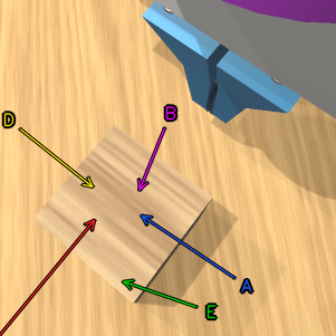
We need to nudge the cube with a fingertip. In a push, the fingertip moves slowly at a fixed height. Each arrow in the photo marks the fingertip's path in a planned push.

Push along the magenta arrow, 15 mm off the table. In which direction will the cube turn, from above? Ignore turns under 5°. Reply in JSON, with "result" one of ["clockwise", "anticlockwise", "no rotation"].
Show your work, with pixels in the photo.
The push goes from (164, 128) to (139, 189).
In the photo, it goes mostly down.
The center of mass is at (126, 218).
The push's line passes through the center of mass.
Pushing down, through the center of mass, slides it with almost no turn.
Answer: {"result": "no rotation"}
